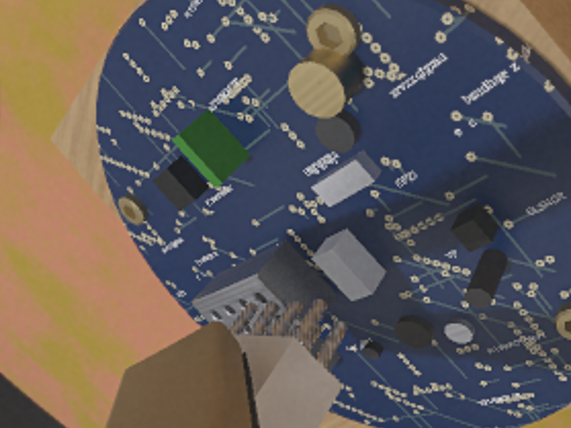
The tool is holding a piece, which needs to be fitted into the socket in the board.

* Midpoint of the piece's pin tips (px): [295, 315]
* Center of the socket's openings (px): [246, 318]
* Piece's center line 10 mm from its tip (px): [260, 369]
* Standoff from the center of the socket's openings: 3.6 mm
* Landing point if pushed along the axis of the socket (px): [307, 298]
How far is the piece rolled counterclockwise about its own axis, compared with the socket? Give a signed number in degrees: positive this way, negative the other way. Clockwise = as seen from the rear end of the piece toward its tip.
-11
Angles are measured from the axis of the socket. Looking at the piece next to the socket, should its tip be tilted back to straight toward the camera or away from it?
Its tip should be tilted back away from the camera.
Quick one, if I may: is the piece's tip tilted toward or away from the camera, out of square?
Toward
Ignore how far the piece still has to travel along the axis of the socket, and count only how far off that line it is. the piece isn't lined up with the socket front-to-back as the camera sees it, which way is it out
forward, toward the camera
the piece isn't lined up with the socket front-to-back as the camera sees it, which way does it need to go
back, away from the camera
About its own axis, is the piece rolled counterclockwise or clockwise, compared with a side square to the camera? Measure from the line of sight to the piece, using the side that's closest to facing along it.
Clockwise
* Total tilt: 8 degrees
